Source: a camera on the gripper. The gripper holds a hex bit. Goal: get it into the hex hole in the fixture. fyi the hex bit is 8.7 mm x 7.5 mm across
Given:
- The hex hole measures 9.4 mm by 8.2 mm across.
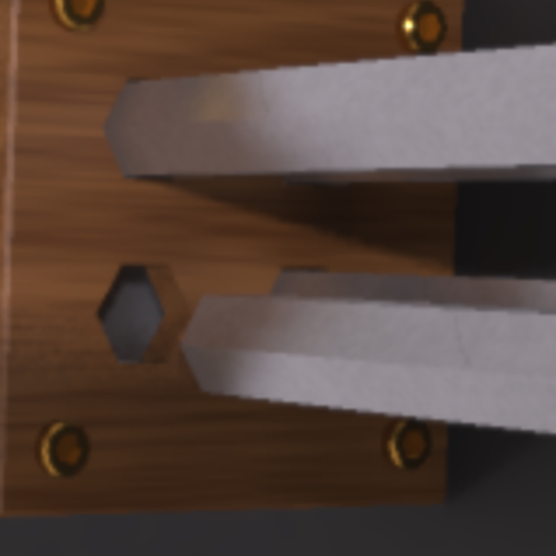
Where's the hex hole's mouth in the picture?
(143,314)
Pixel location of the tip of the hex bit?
(220,342)
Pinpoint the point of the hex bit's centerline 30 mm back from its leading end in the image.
(527,368)
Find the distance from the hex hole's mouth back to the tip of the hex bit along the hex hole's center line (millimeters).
8 mm
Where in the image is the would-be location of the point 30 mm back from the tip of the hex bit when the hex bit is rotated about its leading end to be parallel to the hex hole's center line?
(527,368)
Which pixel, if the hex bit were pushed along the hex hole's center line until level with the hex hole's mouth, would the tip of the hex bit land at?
(154,336)
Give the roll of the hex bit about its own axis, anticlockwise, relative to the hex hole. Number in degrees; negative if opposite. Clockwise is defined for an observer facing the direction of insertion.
2.4
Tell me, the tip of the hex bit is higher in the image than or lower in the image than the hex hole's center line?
lower
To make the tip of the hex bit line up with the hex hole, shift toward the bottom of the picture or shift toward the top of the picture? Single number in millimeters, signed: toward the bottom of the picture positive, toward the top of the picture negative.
-2
